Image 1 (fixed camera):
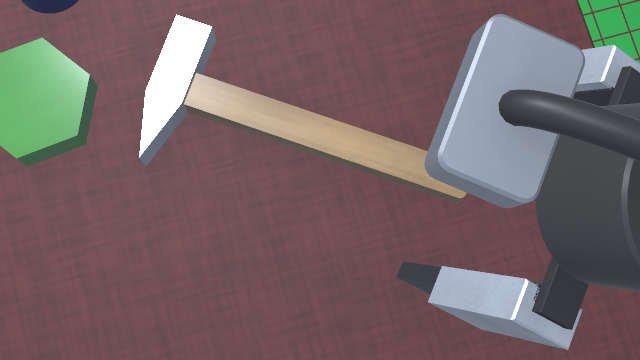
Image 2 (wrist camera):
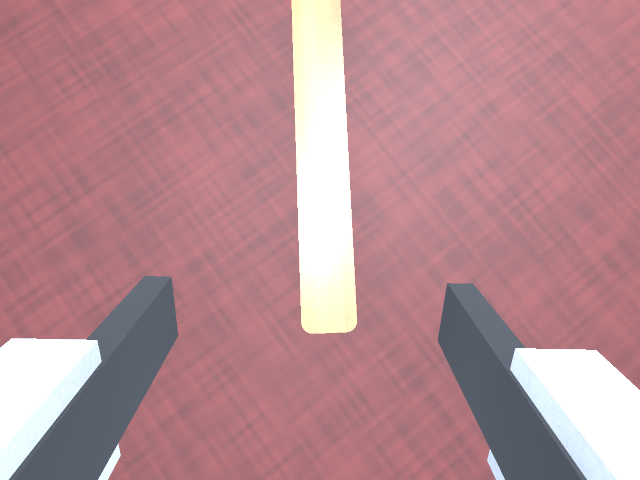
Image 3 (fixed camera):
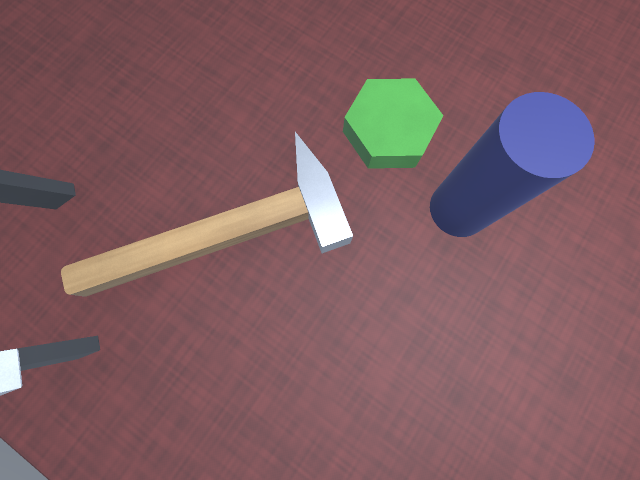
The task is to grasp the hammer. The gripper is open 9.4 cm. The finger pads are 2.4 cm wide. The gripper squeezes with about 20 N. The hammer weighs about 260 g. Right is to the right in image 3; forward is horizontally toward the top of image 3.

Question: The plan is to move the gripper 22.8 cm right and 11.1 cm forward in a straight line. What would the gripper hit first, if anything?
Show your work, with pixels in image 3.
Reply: Path of the gripper's tip: (76, 268) to (416, 117)
Height above the table: 1.3 cm to 1.3 cm
After 14.9 cm, a finger hits the hammer at (317, 232).
Answer: The hammer
